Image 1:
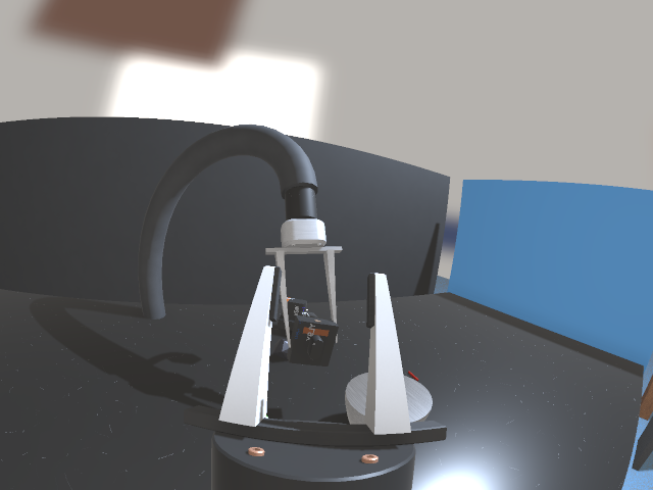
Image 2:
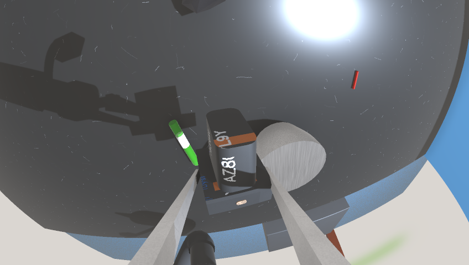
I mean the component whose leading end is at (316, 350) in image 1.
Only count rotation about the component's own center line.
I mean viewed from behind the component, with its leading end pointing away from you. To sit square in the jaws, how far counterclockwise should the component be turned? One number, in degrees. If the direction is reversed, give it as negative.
-13.8
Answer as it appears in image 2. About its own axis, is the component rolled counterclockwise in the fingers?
Yes
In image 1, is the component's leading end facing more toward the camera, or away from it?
Toward
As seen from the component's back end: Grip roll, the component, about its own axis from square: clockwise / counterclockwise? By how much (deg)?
Counterclockwise, 13.8 degrees
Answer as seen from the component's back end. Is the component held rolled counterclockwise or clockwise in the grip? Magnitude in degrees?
Counterclockwise, 13.8 degrees
